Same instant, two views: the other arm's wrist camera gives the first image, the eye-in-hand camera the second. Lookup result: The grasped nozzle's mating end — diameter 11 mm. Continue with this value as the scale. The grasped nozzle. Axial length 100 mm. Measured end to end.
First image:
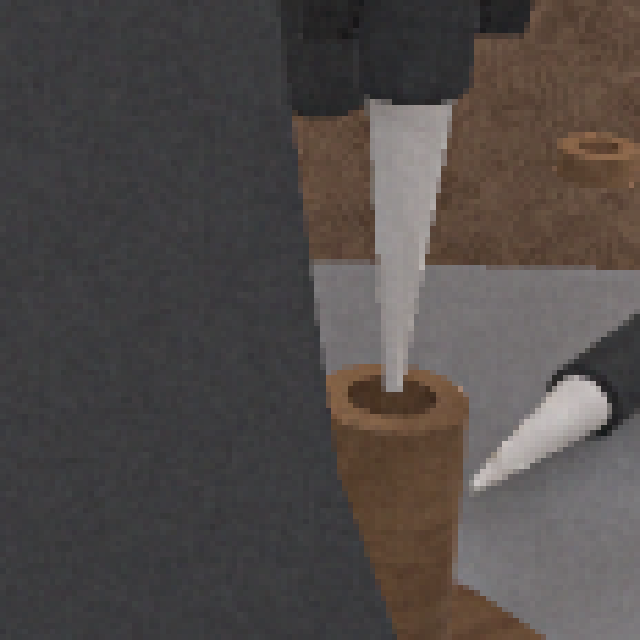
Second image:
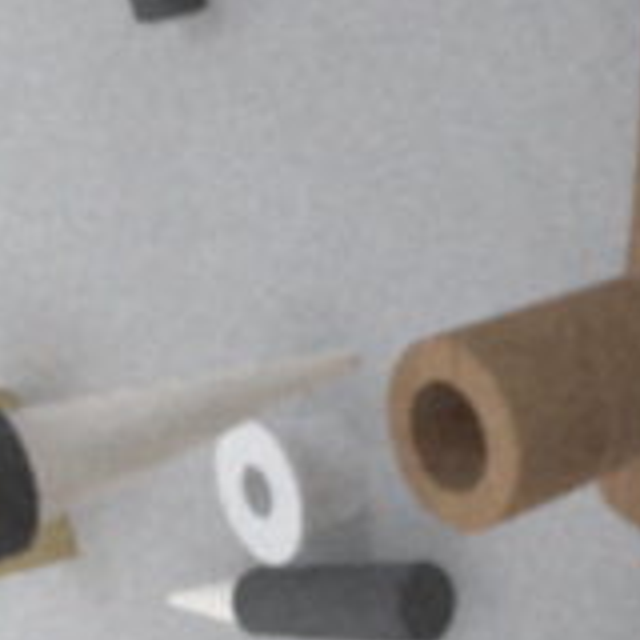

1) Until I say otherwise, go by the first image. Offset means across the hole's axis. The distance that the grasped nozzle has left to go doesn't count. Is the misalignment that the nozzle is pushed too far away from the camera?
No

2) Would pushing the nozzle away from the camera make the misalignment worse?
No

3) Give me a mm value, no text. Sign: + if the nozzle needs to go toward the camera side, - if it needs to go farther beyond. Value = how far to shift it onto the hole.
-11.2
